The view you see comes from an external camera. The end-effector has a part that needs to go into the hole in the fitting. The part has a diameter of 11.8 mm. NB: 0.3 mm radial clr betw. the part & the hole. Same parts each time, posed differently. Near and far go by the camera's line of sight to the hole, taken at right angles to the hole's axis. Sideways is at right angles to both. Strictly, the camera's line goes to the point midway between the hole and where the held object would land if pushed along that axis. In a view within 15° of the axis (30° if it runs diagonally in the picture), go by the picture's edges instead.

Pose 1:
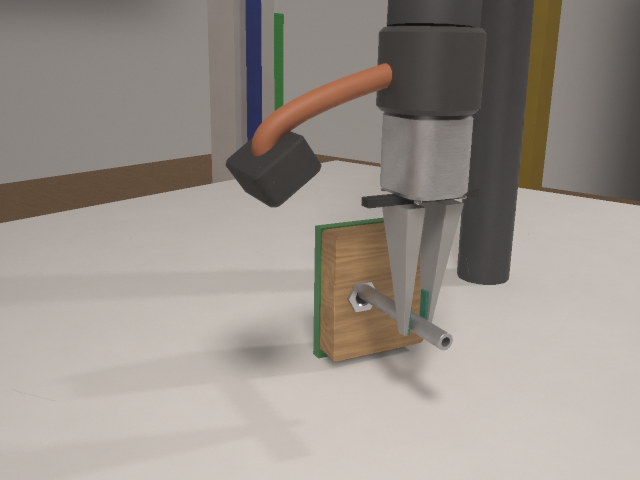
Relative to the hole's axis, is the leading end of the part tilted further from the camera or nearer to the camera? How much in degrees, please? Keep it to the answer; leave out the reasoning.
0.0 deg
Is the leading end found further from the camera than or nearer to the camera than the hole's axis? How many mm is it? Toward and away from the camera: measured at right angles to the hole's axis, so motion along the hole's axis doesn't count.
3 mm nearer
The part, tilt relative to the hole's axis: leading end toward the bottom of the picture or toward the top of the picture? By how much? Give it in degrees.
0.0 deg
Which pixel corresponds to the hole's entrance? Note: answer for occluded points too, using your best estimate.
(363, 297)
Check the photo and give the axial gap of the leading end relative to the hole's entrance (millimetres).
0

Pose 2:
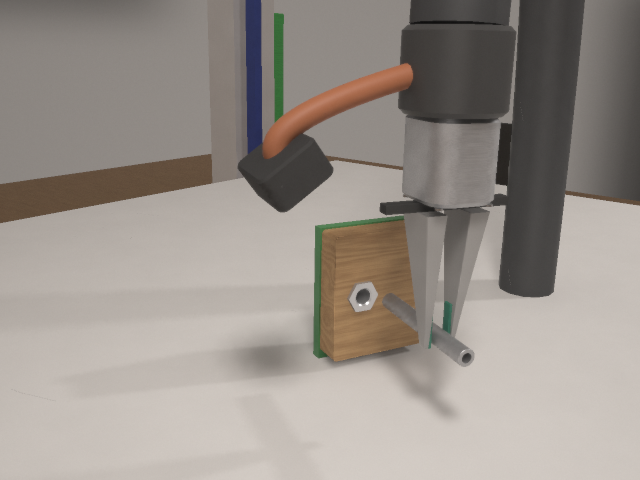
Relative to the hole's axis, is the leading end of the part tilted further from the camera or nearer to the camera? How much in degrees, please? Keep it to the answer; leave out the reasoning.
4.5 deg further
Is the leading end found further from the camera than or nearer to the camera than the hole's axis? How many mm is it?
2 mm further
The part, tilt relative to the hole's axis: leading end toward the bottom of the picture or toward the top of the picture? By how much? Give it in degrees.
3.1 deg up
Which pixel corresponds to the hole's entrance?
(363, 297)
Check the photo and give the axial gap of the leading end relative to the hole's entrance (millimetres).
26

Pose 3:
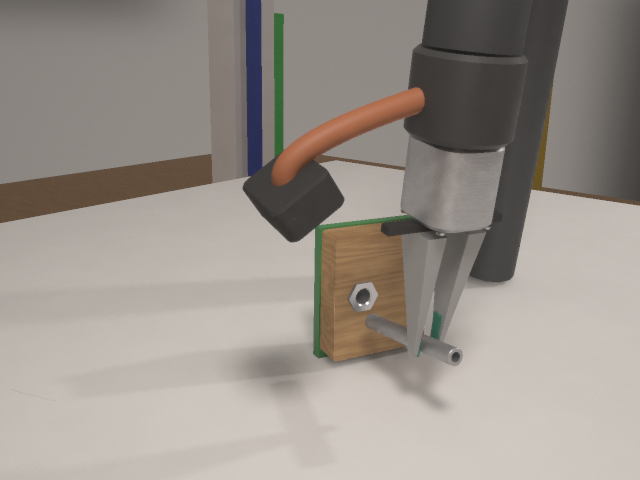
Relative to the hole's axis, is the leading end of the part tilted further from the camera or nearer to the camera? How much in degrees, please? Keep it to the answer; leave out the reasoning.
4.9 deg further
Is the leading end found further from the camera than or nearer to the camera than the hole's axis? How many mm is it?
9 mm further
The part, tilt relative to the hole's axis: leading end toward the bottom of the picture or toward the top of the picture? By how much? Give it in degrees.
6.5 deg down
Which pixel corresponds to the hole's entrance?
(363, 297)
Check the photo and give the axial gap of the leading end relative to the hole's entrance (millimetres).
12

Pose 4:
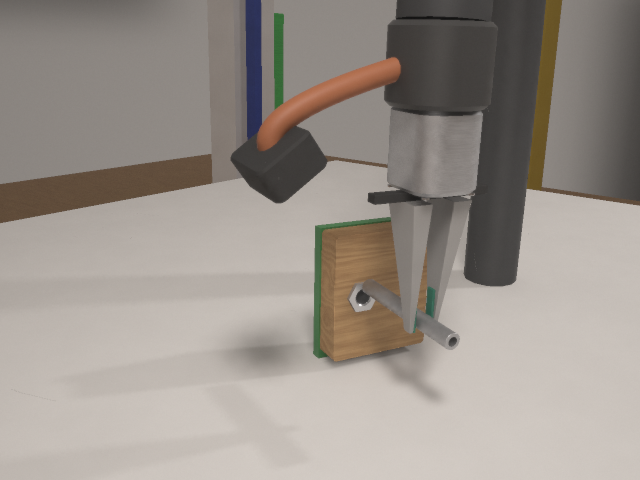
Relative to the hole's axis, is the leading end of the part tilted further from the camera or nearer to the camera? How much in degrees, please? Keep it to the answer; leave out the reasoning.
1.6 deg nearer
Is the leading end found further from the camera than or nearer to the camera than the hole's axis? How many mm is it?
6 mm nearer
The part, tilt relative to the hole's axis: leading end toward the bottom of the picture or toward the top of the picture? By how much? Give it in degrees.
1.5 deg up
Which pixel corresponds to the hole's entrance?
(363, 297)
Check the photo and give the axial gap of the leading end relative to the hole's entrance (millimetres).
6

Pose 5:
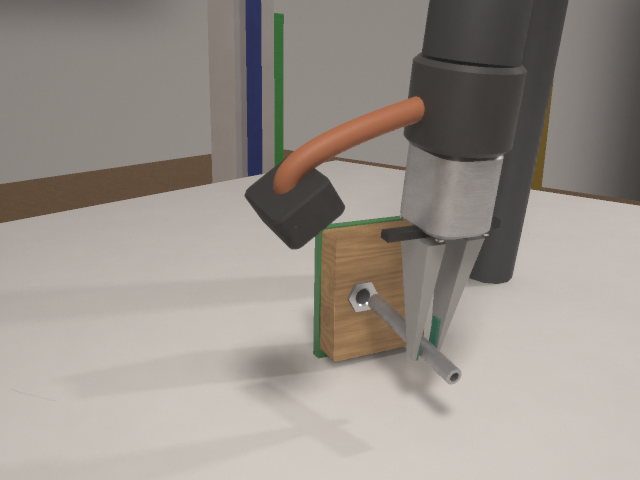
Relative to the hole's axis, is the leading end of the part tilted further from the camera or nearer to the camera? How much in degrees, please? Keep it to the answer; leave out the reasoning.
5.3 deg nearer
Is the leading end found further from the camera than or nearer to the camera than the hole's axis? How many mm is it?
3 mm further
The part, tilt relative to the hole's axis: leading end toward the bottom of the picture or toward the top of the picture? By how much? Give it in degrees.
7.8 deg up
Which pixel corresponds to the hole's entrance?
(363, 297)
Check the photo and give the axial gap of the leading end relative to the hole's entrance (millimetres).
10

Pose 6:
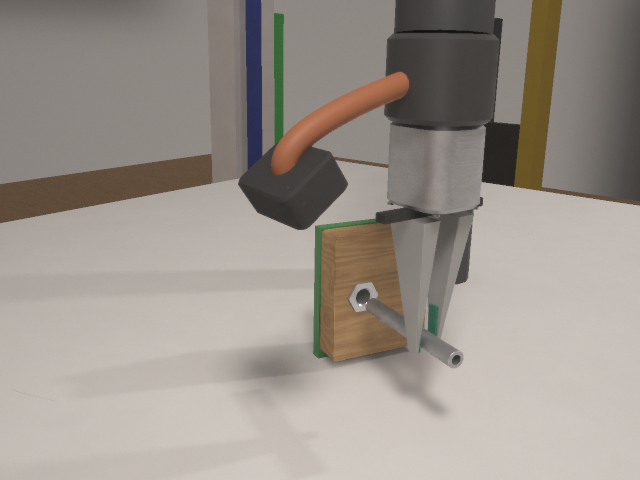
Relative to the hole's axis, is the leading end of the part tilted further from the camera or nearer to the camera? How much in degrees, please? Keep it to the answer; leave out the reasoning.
1.1 deg further
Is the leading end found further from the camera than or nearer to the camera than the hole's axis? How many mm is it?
3 mm nearer
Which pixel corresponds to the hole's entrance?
(363, 297)
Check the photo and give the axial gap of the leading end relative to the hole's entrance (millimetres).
18

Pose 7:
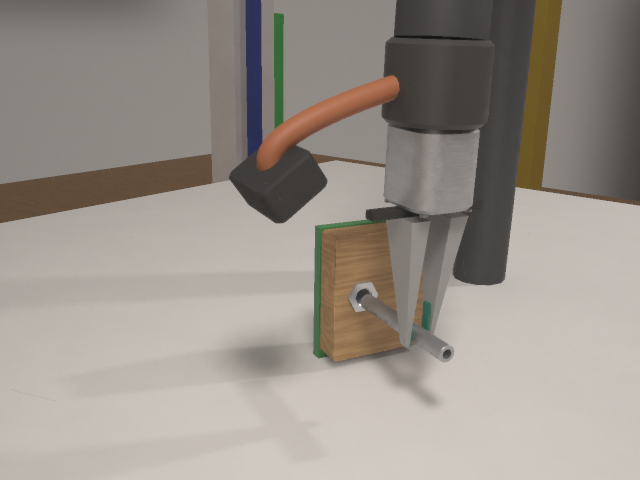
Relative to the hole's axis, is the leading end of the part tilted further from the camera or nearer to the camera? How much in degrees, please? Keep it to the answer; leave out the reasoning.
0.9 deg further
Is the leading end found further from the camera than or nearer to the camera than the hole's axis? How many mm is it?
1 mm further
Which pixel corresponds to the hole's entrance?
(363, 297)
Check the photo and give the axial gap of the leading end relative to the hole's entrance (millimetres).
5

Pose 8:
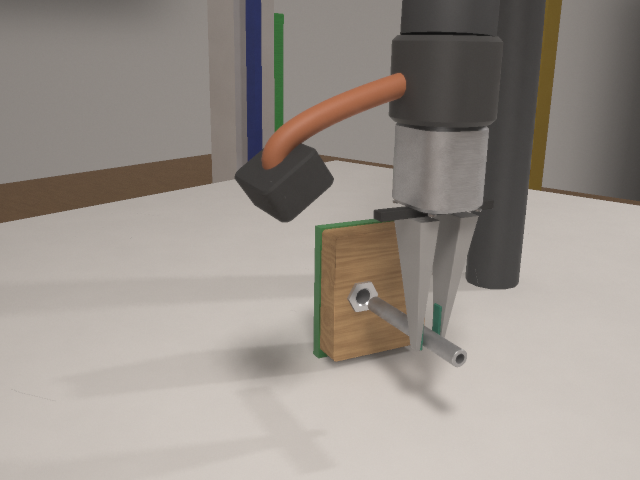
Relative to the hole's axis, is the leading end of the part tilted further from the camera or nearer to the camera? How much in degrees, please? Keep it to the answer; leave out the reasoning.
0.0 deg
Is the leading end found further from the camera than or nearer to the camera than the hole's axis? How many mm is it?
0 mm
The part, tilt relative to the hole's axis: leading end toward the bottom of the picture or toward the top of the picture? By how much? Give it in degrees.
0.0 deg
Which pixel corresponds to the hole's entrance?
(363, 297)
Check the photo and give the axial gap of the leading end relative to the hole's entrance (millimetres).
16
